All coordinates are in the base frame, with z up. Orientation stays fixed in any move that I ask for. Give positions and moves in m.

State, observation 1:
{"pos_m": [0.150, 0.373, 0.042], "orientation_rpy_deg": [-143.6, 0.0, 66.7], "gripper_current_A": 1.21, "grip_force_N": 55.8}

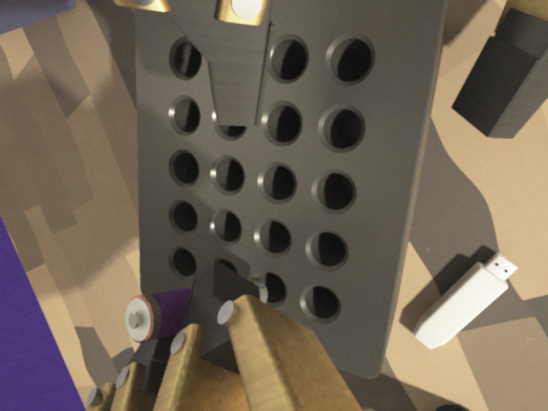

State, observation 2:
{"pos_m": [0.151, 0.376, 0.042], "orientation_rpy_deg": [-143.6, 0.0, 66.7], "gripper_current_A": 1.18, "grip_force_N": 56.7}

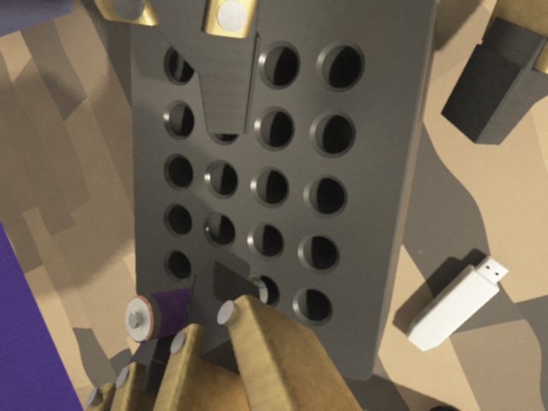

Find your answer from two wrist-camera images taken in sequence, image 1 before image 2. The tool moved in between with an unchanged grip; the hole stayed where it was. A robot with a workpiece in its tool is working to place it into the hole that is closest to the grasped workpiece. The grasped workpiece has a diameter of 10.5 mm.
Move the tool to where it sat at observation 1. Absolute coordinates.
[0.150, 0.373, 0.042]

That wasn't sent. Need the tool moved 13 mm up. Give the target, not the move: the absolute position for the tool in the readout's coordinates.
[0.151, 0.376, 0.055]
